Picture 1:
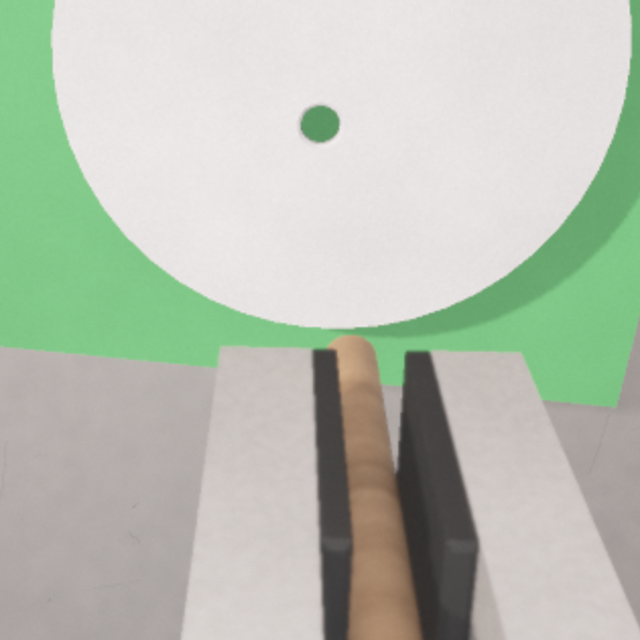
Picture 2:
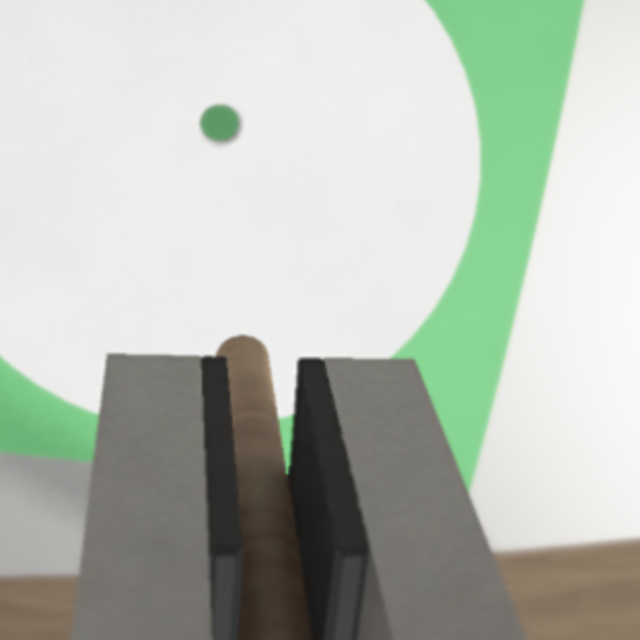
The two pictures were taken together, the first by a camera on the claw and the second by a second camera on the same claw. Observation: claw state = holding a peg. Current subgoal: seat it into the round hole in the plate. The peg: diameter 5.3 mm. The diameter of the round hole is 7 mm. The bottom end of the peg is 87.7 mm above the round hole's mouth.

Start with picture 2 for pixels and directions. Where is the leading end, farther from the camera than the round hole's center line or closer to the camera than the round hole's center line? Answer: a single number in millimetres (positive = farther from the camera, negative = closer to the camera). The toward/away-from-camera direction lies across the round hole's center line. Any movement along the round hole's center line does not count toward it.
-0.3

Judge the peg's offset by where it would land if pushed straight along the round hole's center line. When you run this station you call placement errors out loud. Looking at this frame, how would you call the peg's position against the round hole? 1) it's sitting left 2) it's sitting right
1

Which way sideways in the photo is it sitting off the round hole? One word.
left
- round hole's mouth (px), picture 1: (320, 126)
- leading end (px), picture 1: (350, 358)
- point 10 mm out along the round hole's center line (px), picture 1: (322, 141)
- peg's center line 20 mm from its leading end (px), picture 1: (362, 469)
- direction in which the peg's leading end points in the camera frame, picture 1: [-0.02, -0.37, 0.93]
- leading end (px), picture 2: (242, 359)
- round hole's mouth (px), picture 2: (219, 124)
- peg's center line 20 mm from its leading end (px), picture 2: (253, 470)
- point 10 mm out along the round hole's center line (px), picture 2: (221, 140)
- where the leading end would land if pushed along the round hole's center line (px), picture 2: (215, 122)
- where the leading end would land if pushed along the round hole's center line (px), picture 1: (324, 127)

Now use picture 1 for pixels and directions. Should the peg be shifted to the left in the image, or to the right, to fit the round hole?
It should be shifted to the left.

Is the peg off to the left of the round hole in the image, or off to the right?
It's off to the right.
